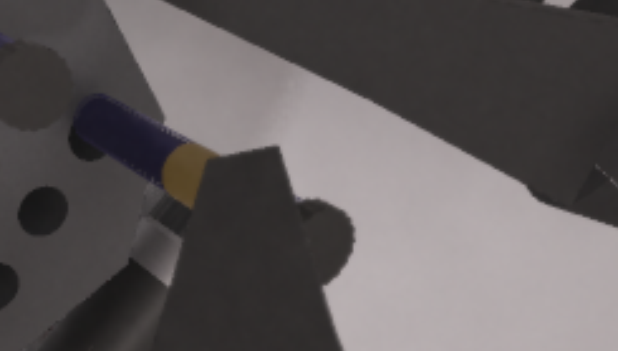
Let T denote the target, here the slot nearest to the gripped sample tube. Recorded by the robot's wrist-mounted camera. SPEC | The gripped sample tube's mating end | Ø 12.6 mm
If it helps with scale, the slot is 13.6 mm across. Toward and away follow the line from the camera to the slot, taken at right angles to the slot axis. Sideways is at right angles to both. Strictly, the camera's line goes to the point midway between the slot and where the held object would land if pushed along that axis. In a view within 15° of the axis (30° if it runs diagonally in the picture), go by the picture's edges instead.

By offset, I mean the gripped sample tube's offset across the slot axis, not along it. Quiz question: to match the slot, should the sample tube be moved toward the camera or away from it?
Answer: Away from it
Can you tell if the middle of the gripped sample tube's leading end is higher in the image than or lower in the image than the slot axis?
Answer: higher
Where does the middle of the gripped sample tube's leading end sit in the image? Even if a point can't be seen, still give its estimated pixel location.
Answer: [94, 116]
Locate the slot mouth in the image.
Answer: [92, 135]
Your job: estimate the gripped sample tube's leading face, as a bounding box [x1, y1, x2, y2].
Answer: [73, 94, 114, 138]
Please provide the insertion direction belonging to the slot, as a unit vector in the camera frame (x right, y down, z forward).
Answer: [-0.58, -0.35, 0.74]
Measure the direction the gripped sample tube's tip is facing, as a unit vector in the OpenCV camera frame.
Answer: [-0.58, -0.35, 0.73]
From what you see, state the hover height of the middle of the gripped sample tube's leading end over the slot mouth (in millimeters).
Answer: 1.2 mm
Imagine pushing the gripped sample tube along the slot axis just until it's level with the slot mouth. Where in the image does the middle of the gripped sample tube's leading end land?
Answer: [92, 115]
